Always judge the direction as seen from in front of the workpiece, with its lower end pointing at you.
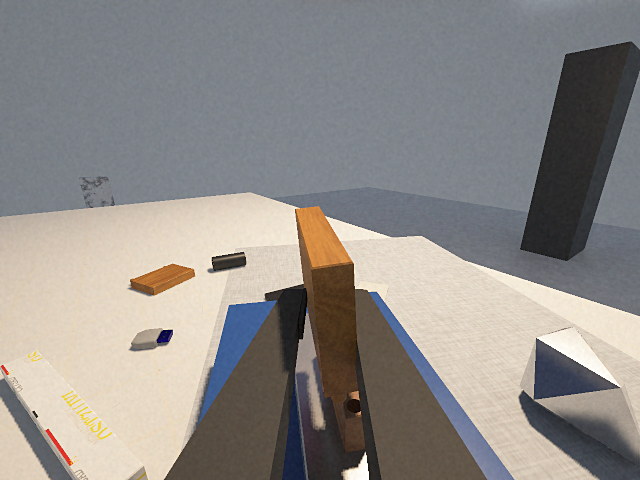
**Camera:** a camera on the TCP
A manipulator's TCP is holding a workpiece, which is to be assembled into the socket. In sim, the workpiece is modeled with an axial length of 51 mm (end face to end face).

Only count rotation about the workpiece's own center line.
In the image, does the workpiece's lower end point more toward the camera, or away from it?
Away
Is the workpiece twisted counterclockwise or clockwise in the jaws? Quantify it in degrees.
Clockwise, 10°
